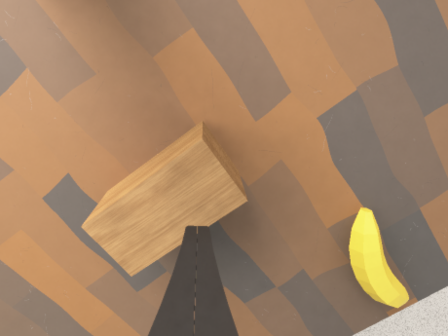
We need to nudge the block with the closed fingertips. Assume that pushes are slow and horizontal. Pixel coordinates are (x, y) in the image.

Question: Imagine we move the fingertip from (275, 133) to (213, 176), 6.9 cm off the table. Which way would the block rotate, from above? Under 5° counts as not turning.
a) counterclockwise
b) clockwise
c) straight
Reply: c

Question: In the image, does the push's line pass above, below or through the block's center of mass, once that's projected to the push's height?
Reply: Through it

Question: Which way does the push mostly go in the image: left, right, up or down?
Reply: left
